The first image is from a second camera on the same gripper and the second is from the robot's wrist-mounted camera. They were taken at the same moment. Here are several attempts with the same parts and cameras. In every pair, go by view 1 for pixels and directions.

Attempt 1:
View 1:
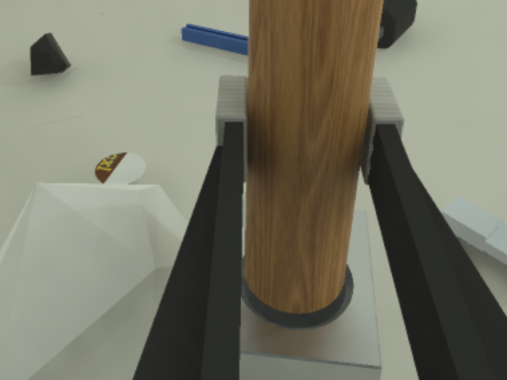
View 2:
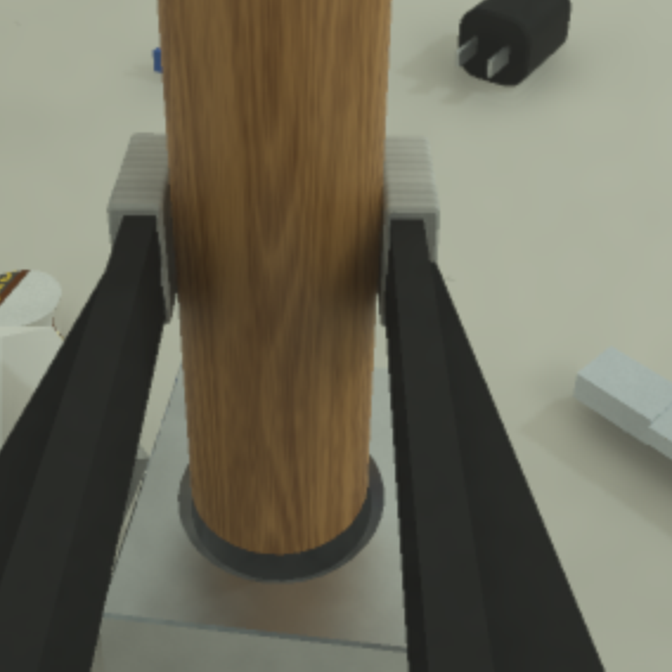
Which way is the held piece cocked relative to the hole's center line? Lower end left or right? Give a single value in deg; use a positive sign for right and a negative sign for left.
0
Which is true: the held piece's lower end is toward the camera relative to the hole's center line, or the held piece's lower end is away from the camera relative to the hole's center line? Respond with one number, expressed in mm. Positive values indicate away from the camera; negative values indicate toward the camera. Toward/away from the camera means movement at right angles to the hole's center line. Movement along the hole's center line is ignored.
0
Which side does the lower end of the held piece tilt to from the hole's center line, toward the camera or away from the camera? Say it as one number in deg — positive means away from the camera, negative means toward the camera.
0
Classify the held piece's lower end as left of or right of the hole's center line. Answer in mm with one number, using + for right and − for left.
0
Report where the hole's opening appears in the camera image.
x=294, y=278
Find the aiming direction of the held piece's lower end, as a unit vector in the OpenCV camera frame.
[-0.01, 0.87, 0.49]

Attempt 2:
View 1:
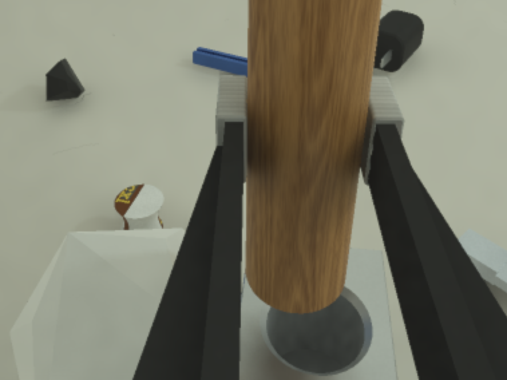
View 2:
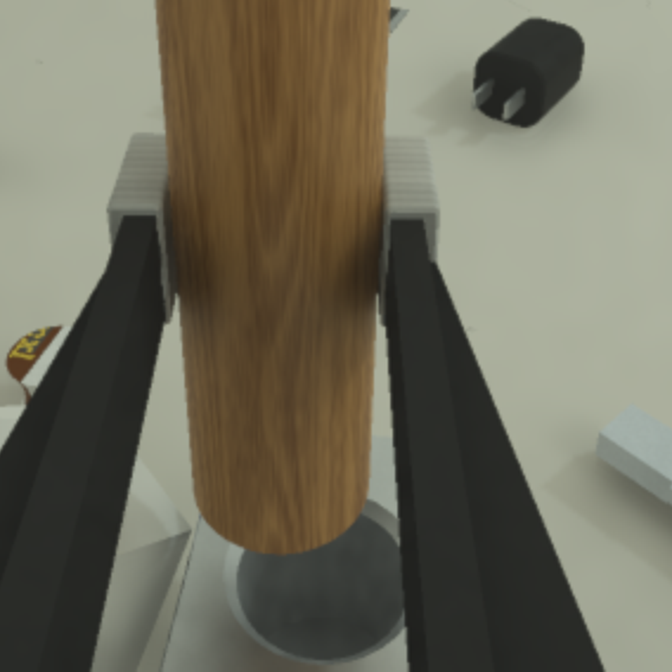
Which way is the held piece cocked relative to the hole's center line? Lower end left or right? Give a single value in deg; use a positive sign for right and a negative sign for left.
0
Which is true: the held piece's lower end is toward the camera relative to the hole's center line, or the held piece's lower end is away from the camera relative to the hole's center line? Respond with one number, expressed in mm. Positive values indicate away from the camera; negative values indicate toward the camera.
+1
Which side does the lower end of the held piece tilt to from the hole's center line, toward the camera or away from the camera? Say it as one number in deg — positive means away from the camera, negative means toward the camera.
0
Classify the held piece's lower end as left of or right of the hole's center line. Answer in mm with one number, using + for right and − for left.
-7
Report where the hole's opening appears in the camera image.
x=315, y=321
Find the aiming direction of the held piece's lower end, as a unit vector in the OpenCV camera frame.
[0.00, 0.87, 0.49]

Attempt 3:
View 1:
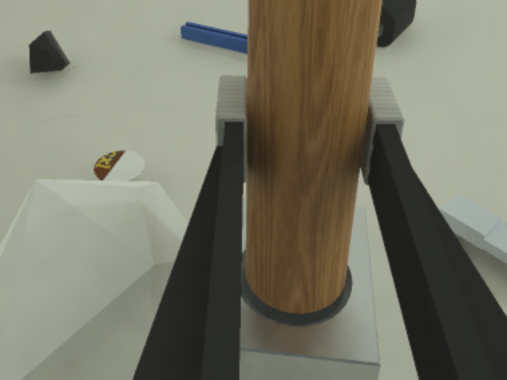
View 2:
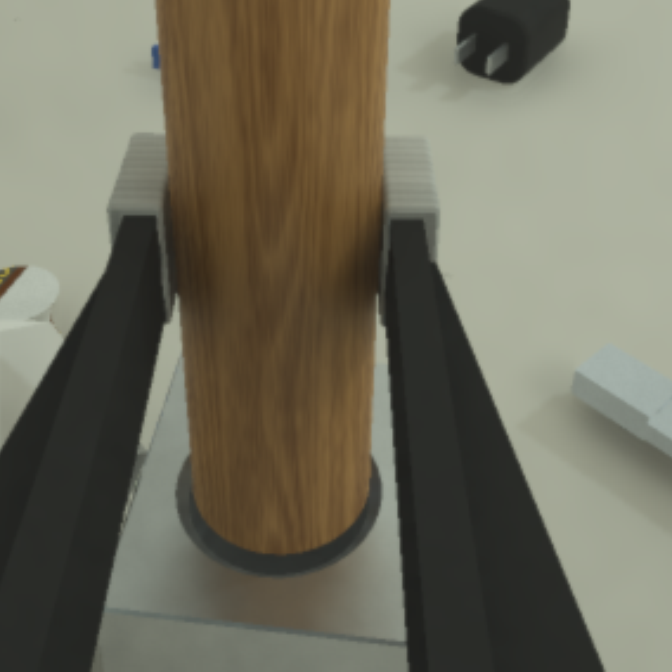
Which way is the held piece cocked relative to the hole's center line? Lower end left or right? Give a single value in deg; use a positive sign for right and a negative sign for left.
0
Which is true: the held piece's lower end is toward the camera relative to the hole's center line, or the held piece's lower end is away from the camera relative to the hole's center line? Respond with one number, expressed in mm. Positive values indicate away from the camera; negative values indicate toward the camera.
0
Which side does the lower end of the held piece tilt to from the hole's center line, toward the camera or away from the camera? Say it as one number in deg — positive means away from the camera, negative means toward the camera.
0
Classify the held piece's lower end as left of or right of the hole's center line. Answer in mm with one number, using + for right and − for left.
0
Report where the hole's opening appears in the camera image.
x=293, y=275
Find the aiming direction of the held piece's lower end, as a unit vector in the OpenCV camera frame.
[0.00, 0.87, 0.49]
